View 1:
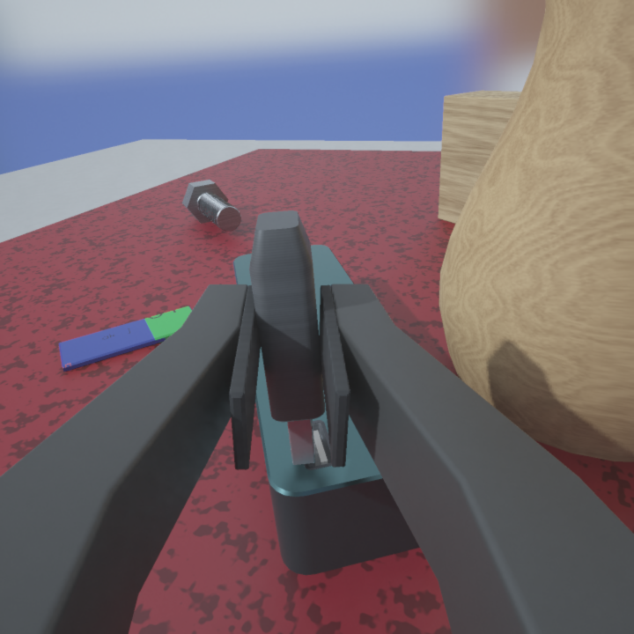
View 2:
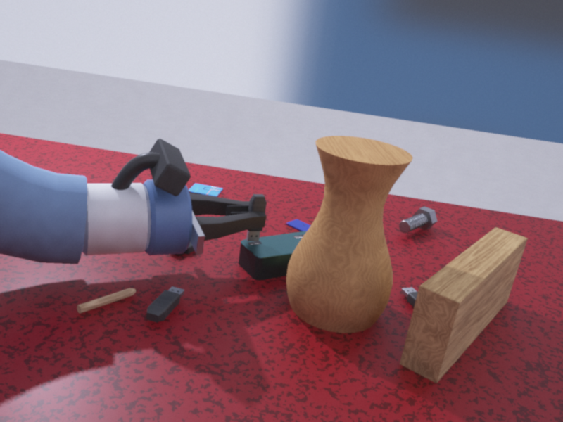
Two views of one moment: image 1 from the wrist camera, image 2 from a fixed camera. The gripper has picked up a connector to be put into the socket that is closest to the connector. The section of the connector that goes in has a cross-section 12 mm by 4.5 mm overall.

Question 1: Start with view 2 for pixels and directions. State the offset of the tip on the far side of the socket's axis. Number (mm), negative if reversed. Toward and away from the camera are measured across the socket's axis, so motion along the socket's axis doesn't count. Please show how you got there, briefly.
View 2: tip at (252,240), socket at (254,243)
View 1: tip at (303,443), socket at (315,443)
Let g be the gap along the axis, d the offset away from view 2's camera, and s the offset to the right in view 2
s ≈ -2.6 mm
In view 2 it looks 2.4 mm out along the axis: 0.9 g + 0.43 d = 2.4
In view 1 it looks -2.4 mm across the axis (right is positive): -0.91 d + 0.41 s = -2.4
Solving: g = 2.0 mm, d = 1.5 mm
Final answer: 1.5
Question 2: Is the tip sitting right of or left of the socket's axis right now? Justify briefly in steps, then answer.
Tip at (252,240), socket at (254,243)
Gap along the axis ≈ 1.9 mm
Pushed straight in, it lands at (252,242)
Its miss has a component of 2.6 px left
Scale that way ≈ 1.01 px/mm
Offset = 2.6 / 1.01 = 2.6 mm
Final answer: Left
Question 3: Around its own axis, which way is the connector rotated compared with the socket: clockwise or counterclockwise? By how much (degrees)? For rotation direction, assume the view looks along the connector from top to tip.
9° clockwise
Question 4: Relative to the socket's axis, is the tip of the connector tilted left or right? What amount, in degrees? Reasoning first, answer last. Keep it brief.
Tip at (252,240)
30 mm back along its center line: (256,212)
If it were straight, that would be at (255,212)
The difference has a component of 0.6 px right
At about 1.03 px/mm, that's 0.6 / 1.03 = 0.6 mm
Its top leans asin(0.6 / 30) = 1° that way, so its tip points left
Final answer: 1° left
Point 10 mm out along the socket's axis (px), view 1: (311,406)
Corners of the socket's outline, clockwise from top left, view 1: (297,426), (320,421), (333,462), (308,467)
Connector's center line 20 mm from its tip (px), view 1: (294,362)
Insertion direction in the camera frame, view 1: [0.07, 0.88, 0.47]
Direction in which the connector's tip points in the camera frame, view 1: [0.07, 0.89, 0.45]
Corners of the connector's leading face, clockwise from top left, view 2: (246,239), (257,239), (258,241), (247,241)
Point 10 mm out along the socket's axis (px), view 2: (255,233)
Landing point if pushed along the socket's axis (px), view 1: (304,450)
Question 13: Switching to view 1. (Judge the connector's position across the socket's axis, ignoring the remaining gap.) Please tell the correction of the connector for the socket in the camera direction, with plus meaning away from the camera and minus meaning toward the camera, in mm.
+1.7 mm
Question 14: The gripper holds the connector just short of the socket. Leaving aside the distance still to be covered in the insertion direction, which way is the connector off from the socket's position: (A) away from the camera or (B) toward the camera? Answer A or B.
B
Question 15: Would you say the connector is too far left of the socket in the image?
Yes
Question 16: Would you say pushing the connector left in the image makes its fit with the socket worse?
Yes
